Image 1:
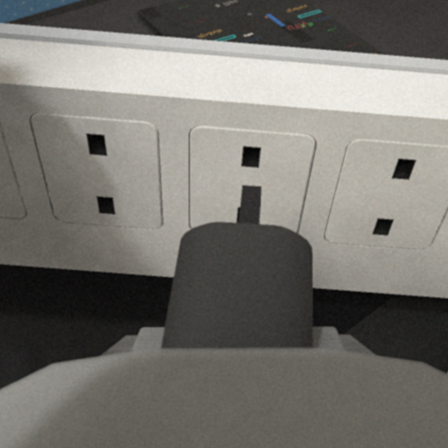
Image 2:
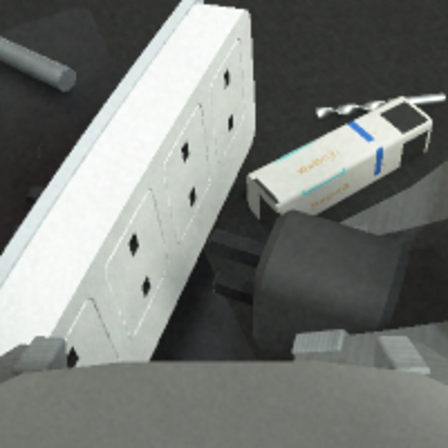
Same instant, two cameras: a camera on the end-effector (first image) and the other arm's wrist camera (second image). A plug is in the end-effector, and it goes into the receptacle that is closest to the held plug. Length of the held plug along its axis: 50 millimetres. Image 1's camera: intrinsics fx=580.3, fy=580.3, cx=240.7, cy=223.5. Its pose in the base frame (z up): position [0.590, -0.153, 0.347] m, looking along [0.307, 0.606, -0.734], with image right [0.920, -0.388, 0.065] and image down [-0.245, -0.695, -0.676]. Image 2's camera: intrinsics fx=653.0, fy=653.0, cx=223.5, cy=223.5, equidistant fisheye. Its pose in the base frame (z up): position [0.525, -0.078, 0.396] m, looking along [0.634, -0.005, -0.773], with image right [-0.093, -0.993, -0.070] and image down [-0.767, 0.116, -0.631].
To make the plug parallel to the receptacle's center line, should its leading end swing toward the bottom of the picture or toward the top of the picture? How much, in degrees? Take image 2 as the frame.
Down, 4°

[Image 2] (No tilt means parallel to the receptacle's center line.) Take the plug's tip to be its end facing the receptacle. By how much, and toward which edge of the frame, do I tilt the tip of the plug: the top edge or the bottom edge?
4° toward the bottom edge

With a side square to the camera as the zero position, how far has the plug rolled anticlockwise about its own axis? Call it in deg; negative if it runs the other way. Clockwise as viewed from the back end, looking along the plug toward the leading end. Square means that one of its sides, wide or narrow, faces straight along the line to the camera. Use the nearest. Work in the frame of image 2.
-29

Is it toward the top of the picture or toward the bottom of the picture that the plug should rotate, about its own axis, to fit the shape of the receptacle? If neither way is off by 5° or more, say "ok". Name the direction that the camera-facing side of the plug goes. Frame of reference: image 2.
ok

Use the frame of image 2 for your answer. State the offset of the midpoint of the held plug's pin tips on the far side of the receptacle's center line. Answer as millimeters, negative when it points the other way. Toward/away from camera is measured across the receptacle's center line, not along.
-9.2

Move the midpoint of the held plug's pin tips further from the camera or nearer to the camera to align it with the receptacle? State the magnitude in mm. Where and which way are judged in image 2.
Further, 9.2 mm

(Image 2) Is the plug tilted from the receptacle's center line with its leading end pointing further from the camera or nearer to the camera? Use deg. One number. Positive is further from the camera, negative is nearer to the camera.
-3

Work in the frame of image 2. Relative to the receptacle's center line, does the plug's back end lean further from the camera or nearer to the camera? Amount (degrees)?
Further, 3°

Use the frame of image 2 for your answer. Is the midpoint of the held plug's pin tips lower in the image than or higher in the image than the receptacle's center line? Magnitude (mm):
Higher, 6.8 mm

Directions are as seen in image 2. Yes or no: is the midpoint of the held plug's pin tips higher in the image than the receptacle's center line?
Yes
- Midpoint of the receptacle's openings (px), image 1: (247, 188)
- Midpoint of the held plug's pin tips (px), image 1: (251, 226)
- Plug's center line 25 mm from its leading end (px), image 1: (242, 324)
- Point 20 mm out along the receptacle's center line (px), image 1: (244, 244)
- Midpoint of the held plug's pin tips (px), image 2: (213, 262)
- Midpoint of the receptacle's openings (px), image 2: (140, 266)
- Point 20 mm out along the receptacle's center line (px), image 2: (202, 283)
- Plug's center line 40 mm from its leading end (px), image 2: (353, 307)
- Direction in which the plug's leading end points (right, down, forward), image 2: [-0.93, -0.29, 0.23]
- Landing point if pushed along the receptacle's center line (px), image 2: (134, 241)
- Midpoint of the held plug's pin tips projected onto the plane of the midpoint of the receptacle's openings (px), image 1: (254, 156)

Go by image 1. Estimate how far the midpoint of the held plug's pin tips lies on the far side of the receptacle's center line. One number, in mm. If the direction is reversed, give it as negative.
-11.4

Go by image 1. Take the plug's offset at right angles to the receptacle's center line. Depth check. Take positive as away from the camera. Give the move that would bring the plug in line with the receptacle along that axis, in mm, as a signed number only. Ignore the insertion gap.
+11.4
